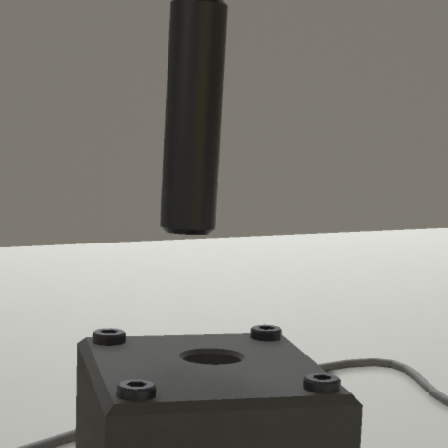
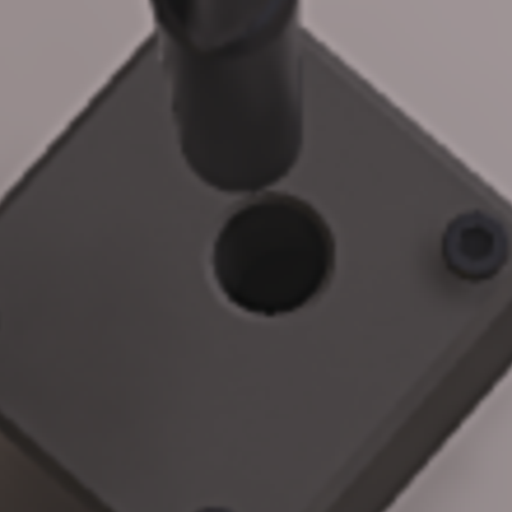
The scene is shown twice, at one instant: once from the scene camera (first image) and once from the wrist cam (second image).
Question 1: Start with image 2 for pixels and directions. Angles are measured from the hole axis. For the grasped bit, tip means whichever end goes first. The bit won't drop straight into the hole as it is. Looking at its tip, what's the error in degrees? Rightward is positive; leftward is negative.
-4°
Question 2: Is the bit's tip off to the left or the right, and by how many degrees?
The left, 4°
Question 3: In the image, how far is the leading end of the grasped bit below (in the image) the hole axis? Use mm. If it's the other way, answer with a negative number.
-6.2
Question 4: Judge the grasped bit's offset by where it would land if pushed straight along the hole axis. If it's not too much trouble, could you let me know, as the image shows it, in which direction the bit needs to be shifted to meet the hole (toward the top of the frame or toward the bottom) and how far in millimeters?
Toward the bottom of the frame, 6.2 mm
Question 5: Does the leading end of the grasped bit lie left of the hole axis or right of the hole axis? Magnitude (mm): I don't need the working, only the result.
Left, 0.6 mm
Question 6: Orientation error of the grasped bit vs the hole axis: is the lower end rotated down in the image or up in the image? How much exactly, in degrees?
Down, 1°
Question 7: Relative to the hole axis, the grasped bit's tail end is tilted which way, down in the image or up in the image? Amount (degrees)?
Up, 1°
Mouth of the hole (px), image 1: (212, 356)
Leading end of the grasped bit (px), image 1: (187, 232)
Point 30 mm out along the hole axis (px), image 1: (217, 194)
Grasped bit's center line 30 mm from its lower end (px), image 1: (195, 68)
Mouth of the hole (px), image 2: (269, 257)
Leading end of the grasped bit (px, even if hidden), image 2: (241, 136)
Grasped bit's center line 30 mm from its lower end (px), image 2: (229, 34)
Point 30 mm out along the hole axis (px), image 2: (239, 189)
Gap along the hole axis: 22.4 mm
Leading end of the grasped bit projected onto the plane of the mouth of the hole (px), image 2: (263, 191)
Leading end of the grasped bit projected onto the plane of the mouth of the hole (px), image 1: (183, 351)
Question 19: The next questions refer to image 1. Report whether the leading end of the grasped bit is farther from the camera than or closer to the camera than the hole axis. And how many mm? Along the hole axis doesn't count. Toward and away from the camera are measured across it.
Farther, 3.2 mm
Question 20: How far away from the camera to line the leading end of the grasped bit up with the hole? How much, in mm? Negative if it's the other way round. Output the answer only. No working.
-3.2
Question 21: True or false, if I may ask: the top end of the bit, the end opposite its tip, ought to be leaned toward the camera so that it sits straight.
True
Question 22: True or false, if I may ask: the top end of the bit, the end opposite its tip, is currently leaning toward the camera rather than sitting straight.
False
